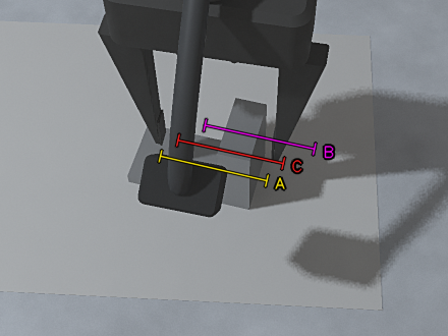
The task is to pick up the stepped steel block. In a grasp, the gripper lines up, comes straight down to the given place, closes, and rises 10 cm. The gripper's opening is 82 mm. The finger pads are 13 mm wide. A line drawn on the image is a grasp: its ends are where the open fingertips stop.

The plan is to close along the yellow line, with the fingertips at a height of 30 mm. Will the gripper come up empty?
No.
